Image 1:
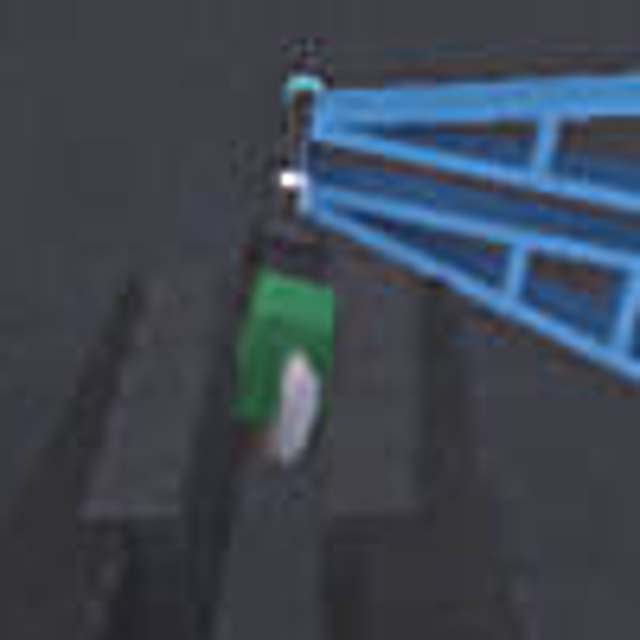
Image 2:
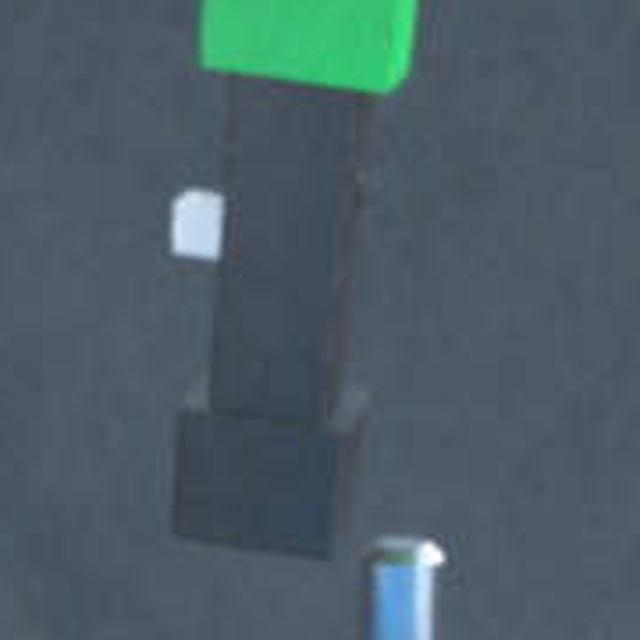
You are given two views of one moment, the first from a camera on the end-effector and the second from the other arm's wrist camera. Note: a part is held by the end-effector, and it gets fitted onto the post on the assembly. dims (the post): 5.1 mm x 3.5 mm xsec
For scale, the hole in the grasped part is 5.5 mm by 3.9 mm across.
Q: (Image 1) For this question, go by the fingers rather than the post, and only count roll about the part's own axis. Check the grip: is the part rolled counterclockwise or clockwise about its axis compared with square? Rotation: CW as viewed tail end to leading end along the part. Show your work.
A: Across its leading end, its midline runs from (242, 256) to (314, 276)
Square in the fingers, that would run from (241, 268) to (316, 265)
So it's rolled about 19° clockwise
Answer: clockwise
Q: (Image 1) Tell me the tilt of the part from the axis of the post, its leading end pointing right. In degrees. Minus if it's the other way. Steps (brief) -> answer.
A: Leading end at (278, 266)
50 mm back along its center line: (294, 398)
If it were straight, that would be at (257, 438)
The difference has a component of 32.3 px right
At about 11.29 px/mm, that's 32.3 / 11.29 = 2.9 mm
Its tail end leans asin(2.9 / 50) = 3° that way, so its leading end points left
Answer: -3
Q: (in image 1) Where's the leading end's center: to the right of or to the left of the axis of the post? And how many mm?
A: left, 0.6 mm
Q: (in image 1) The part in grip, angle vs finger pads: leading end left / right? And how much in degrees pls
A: left, 7 deg
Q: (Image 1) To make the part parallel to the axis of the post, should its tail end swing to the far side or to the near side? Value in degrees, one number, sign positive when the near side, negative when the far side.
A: -5
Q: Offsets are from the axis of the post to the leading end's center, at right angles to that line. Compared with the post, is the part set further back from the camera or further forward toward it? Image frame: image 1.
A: Further back
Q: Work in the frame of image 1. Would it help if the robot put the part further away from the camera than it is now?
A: No
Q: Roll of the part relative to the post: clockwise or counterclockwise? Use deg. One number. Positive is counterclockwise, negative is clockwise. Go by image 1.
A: -6
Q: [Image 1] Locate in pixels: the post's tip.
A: (292, 196)
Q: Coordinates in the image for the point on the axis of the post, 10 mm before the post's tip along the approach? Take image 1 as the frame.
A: (289, 220)
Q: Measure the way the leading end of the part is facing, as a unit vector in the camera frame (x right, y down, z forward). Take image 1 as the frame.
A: [-0.09, -0.19, 0.98]
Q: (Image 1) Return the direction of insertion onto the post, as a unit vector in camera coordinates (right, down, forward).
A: [-0.02, -0.26, 0.96]
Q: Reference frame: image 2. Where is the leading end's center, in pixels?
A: (265, 526)
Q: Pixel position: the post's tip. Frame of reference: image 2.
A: (401, 543)
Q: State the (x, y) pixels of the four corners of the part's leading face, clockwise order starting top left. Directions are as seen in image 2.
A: (198, 491), (356, 516), (335, 564), (168, 538)
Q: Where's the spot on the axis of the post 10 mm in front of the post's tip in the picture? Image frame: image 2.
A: (406, 384)
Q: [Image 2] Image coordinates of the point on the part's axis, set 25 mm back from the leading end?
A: (302, 112)
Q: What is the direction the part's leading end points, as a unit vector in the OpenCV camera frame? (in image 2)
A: [-0.12, 0.87, 0.47]
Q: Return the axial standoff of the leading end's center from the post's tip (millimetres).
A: 0.7 mm
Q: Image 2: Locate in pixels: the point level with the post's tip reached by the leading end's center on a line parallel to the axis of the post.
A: (265, 538)
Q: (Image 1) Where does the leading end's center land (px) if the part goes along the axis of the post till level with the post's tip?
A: (279, 264)
